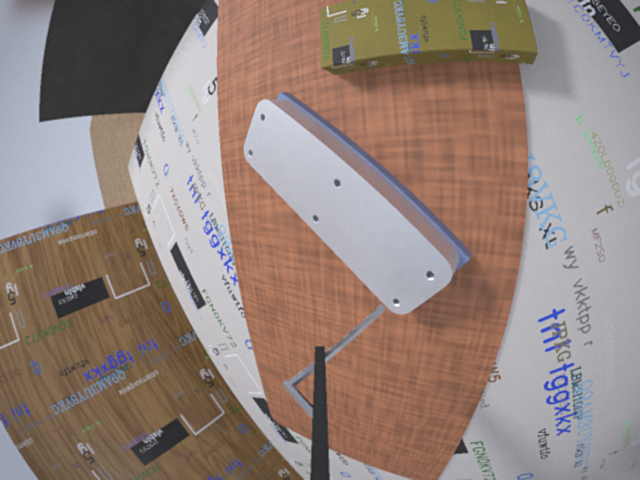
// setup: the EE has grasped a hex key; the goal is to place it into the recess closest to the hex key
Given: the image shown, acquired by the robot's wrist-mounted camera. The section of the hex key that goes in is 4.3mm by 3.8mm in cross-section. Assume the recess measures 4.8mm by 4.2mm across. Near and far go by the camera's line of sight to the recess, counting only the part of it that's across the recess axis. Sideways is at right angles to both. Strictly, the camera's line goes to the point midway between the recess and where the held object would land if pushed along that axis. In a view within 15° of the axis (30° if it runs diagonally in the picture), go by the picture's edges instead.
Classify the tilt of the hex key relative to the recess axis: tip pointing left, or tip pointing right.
Right
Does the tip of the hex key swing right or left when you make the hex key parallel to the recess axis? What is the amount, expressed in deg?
Left, 7°
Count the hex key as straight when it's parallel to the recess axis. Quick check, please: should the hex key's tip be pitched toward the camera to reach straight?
No
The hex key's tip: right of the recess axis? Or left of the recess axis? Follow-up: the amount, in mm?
Left, 3.8 mm
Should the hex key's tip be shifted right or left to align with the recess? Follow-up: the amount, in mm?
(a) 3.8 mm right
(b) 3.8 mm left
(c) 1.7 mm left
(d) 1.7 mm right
a
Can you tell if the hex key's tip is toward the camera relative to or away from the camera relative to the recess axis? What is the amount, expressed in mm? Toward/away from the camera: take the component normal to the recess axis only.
Toward, 2.6 mm
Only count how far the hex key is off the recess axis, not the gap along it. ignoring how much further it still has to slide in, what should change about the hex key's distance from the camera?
make it farther
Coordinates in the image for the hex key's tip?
(383, 307)
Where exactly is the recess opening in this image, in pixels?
(395, 302)
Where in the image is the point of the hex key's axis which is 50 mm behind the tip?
(313, 366)
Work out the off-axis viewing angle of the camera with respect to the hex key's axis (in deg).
60°
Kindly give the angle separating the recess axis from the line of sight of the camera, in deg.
42°
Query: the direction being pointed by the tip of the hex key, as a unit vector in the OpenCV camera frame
[0.75, -0.47, 0.47]
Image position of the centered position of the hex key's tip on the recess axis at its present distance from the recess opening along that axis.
(386, 314)
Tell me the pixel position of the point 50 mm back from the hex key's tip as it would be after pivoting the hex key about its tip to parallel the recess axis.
(328, 368)
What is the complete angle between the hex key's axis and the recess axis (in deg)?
16°
